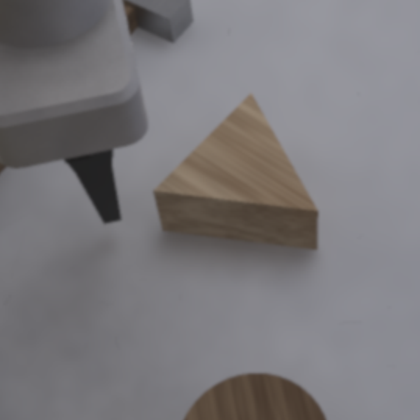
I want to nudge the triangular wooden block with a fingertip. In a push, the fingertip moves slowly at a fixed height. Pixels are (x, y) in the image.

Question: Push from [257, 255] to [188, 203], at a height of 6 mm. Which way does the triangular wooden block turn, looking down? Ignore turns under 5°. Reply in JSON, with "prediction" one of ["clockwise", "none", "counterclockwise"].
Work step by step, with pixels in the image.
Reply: In the image, it goes mostly left.
The center of mass is at [242, 183]. Projected to the push's height, it's at [244, 197].
The push's line passes below the center of mass.
Pushing left, below the center of mass, turns it clockwise.
Answer: {"prediction": "clockwise"}
